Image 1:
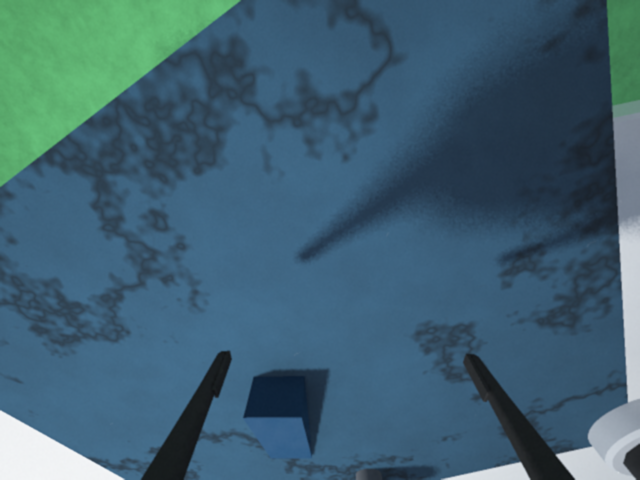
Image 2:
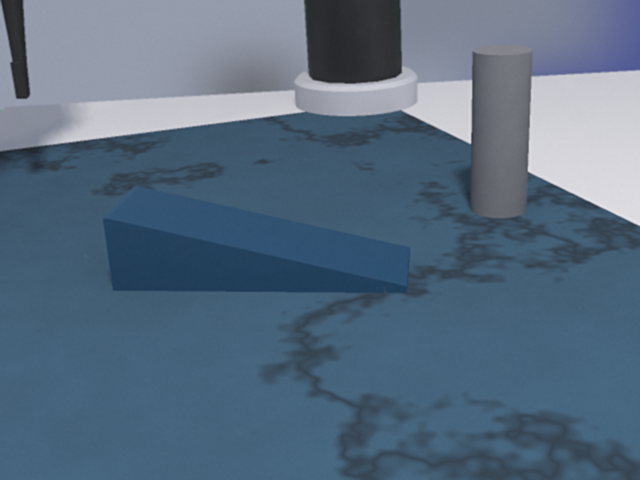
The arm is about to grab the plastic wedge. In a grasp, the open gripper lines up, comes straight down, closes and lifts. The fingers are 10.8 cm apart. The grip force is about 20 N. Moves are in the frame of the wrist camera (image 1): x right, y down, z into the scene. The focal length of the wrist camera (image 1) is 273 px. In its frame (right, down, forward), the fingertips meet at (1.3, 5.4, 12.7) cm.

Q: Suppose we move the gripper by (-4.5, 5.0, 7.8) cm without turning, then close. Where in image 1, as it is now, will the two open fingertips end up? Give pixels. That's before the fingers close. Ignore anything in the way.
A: (205, 377) and (349, 379)

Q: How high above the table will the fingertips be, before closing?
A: 0.8 cm

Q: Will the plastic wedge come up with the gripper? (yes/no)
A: no
